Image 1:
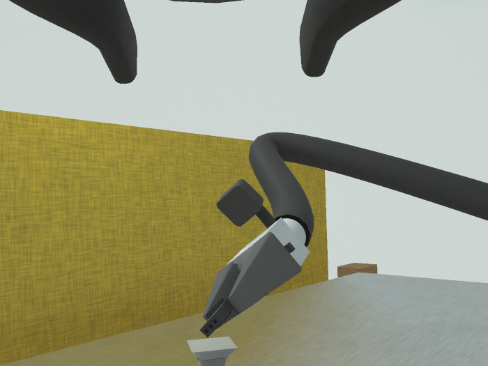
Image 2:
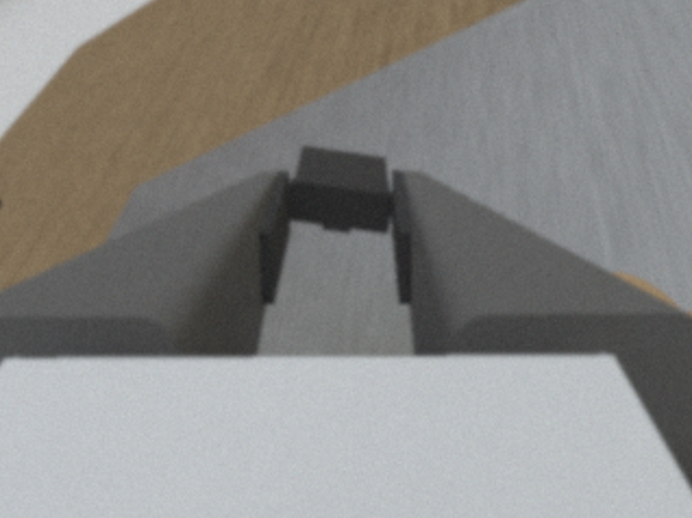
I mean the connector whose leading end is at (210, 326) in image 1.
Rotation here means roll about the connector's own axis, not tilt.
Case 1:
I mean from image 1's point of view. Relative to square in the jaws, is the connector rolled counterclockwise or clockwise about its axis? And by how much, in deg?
9 degrees counterclockwise
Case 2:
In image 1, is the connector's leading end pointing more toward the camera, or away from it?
toward
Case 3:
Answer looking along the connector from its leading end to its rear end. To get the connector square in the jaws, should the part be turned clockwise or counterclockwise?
clockwise
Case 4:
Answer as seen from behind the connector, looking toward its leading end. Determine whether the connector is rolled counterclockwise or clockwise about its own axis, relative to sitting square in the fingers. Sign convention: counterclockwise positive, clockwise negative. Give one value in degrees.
-9
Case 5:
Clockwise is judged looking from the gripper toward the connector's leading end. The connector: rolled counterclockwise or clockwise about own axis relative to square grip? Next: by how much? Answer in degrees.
9 degrees clockwise
